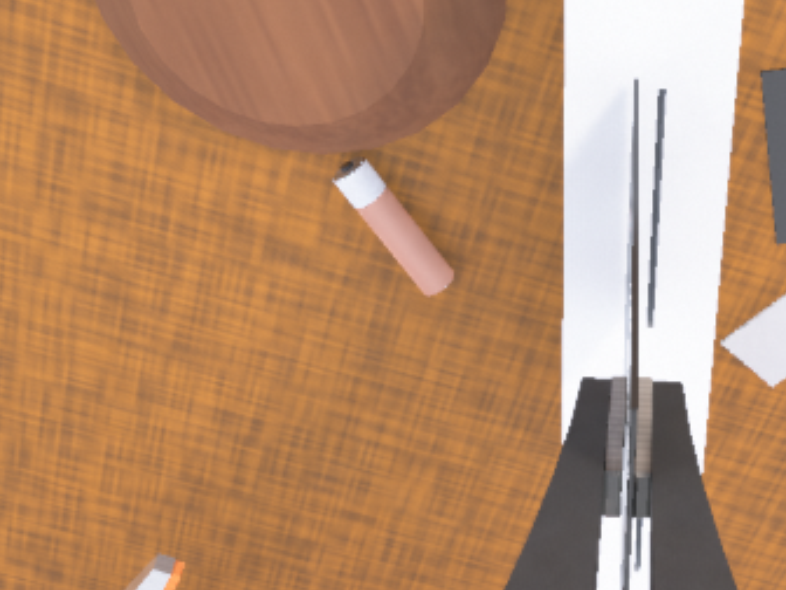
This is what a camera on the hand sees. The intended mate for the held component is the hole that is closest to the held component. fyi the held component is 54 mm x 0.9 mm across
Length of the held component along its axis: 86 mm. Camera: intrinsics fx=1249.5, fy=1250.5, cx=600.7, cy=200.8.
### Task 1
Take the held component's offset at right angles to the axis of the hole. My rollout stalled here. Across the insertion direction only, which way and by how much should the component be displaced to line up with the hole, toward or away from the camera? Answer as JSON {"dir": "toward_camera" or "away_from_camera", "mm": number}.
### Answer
{"dir": "away_from_camera", "mm": 3.4}

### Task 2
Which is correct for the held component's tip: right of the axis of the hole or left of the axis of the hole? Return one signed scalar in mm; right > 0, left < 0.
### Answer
-4.7

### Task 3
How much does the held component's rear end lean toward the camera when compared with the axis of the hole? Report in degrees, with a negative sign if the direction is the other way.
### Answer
-1

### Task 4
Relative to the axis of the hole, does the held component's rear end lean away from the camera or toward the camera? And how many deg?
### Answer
Away, 1°

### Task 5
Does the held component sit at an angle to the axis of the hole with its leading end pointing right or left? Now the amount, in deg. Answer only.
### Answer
Left, 1°

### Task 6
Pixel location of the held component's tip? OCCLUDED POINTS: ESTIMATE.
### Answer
(631, 204)

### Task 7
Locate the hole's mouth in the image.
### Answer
(655, 215)

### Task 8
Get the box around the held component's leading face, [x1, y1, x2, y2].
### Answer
[624, 84, 638, 310]

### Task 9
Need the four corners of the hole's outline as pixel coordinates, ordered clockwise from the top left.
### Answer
(658, 92), (666, 93), (653, 324), (646, 323)

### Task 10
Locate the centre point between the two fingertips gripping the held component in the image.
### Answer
(631, 395)

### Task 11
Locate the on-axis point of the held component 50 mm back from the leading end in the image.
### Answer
(629, 380)

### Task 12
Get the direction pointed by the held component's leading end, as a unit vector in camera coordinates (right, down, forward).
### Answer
[0.03, -0.55, 0.84]

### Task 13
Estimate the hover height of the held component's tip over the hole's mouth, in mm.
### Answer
1.8 mm

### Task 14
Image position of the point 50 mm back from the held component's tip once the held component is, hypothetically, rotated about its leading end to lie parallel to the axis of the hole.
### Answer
(622, 376)

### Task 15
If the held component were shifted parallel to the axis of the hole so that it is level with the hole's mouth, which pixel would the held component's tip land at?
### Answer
(631, 199)

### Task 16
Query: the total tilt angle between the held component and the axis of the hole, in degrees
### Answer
2°
